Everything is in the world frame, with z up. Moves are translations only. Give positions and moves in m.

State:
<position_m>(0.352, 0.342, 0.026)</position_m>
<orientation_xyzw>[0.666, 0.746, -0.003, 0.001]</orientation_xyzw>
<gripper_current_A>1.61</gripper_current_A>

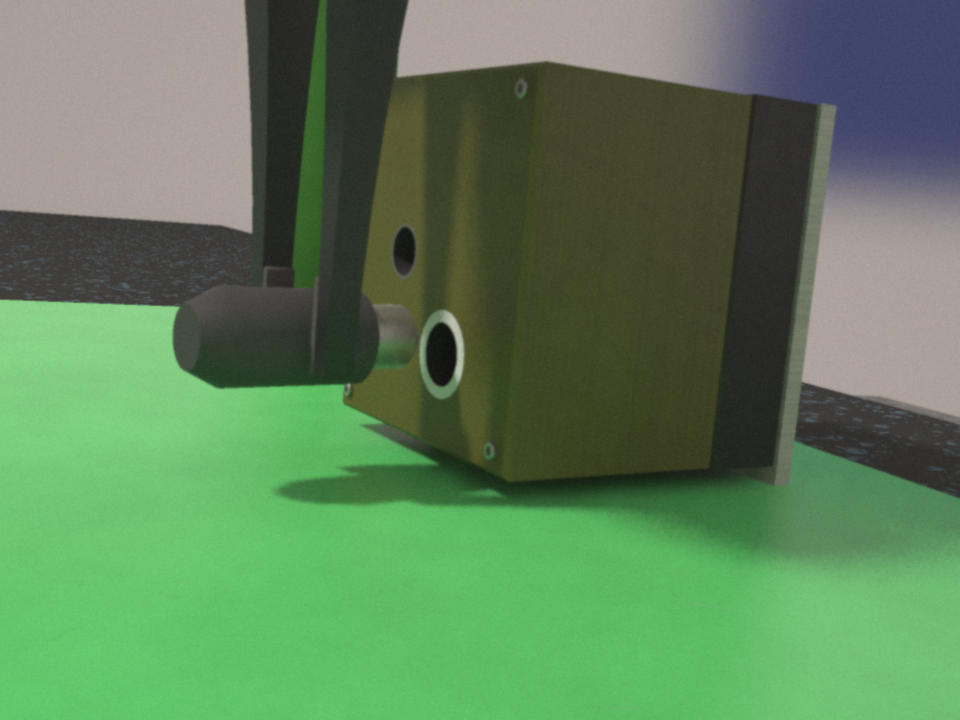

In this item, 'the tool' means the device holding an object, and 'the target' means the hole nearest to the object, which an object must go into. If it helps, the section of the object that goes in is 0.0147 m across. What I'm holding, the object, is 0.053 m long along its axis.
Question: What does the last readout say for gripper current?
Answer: 1.61 A
